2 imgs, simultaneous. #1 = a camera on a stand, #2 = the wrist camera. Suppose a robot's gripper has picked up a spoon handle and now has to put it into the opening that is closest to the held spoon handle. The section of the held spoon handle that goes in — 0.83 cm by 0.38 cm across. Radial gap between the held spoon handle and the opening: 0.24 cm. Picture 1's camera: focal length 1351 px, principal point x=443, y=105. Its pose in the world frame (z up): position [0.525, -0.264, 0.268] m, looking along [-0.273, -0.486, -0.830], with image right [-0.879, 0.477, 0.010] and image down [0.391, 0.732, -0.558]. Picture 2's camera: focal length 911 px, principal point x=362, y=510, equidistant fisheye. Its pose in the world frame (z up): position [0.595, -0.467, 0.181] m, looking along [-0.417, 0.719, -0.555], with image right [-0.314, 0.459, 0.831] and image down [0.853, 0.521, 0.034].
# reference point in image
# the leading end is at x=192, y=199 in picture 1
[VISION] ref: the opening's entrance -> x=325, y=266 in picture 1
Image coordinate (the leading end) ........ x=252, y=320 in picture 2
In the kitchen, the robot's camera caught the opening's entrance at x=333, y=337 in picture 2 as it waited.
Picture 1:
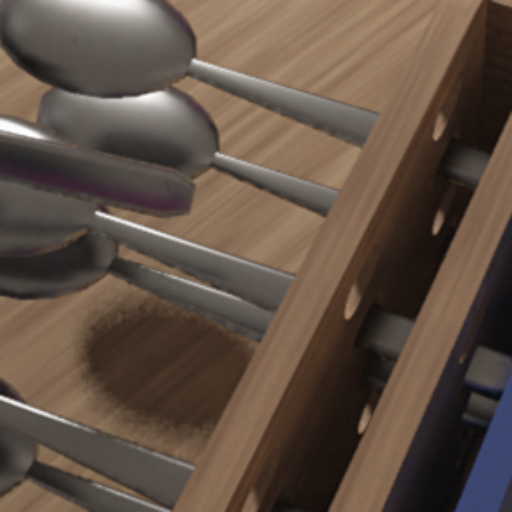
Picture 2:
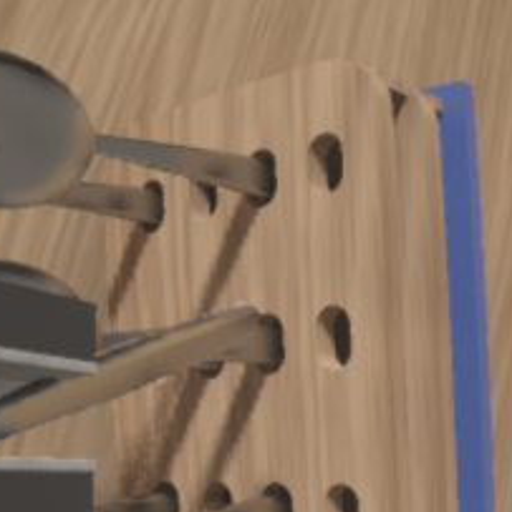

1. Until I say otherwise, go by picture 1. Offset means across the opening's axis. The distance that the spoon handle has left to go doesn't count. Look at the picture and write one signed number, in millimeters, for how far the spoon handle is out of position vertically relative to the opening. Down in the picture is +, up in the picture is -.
-3 mm

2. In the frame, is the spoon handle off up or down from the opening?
up

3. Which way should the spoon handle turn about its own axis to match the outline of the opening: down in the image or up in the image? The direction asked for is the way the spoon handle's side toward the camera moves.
up

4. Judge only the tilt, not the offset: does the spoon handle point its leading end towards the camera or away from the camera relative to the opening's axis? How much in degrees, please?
away, 14°

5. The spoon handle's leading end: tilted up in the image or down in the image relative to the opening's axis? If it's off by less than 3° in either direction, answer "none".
up

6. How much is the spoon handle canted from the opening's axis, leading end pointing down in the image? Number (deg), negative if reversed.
-8

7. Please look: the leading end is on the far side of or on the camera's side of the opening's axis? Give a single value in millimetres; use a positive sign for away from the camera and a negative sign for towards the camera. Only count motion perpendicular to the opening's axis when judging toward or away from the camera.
1

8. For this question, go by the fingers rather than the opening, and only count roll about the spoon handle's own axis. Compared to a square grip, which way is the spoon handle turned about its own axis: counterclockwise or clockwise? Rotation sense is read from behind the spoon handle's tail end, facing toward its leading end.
clockwise
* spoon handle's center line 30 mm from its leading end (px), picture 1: x=10, y=157
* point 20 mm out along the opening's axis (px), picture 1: x=213, y=224
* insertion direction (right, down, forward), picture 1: [0.93, 0.32, -0.20]
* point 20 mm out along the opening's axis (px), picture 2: x=269, y=335
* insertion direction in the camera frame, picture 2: [0.55, -0.14, 0.82]
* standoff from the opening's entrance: 25 mm
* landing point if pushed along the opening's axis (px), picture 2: x=334, y=324
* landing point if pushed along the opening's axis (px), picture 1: x=332, y=251

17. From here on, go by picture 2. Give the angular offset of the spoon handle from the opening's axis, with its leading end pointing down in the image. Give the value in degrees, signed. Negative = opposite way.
-12

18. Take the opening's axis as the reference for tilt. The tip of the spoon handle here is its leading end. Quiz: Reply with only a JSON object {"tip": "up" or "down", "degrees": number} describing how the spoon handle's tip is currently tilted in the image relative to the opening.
{"tip": "up", "degrees": 12}
